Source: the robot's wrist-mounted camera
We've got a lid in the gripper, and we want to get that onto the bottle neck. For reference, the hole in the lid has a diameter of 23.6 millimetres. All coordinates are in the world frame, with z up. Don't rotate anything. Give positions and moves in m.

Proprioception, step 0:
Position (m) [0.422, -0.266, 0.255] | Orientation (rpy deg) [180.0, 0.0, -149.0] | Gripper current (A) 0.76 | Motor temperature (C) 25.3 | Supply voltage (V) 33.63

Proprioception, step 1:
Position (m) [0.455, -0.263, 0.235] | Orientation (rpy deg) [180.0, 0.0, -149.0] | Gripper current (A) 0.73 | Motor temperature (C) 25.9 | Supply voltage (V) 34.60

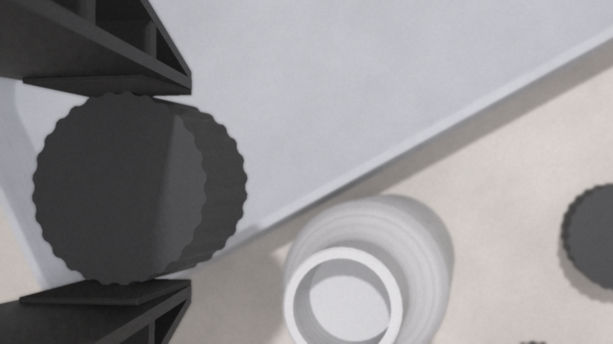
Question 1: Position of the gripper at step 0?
[0.422, -0.266, 0.255]
